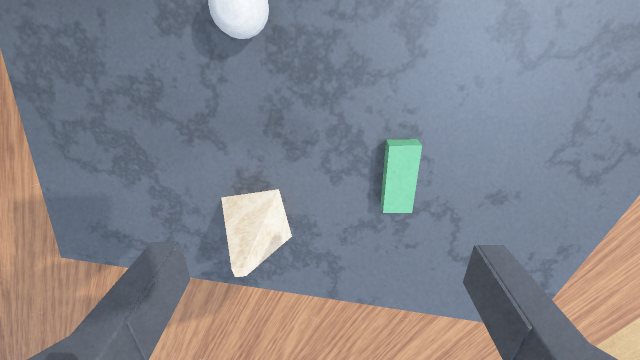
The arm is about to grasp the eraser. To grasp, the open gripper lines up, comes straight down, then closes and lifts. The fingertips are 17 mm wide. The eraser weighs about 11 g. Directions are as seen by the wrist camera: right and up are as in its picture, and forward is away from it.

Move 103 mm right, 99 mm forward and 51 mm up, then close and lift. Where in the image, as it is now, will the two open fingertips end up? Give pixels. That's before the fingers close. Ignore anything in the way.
(402, 147) and (547, 147)

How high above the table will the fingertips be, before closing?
4 mm

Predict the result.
A finger hits the eraser on the way in.

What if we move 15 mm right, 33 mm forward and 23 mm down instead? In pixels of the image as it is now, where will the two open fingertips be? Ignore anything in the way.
(249, 291) and (464, 294)

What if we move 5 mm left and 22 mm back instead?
(129, 283) and (488, 287)

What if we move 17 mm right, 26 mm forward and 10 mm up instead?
(251, 223) and (476, 224)
